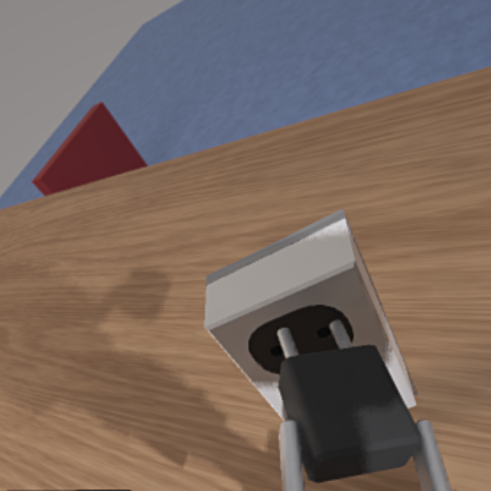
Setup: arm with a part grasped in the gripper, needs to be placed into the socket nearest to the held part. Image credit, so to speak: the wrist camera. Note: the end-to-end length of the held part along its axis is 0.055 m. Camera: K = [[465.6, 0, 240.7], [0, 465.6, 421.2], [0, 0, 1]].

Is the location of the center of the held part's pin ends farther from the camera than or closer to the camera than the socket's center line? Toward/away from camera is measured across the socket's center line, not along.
Closer
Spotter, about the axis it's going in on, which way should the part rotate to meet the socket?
Counterclockwise
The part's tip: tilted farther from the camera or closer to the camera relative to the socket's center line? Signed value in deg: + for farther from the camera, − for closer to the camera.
-4
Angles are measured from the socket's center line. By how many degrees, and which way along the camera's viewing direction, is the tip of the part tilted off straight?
4° toward the camera
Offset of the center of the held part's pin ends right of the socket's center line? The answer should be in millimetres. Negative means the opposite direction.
4
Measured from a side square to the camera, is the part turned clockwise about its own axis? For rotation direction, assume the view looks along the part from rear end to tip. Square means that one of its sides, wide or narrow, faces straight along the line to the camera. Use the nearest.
Yes
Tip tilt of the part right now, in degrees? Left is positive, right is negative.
+11°
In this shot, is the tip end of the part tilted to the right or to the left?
It's tilted to the left.
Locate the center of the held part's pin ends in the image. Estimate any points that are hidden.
x=309, y=327
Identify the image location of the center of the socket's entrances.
x=300, y=342
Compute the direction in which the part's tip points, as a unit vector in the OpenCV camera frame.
[-0.21, -0.81, 0.54]
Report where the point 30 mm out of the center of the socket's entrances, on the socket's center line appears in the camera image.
x=307, y=406
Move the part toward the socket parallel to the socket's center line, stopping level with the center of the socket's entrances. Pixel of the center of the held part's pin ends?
x=308, y=319
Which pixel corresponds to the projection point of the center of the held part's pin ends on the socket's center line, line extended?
x=301, y=350
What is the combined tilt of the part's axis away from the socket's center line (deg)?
12°
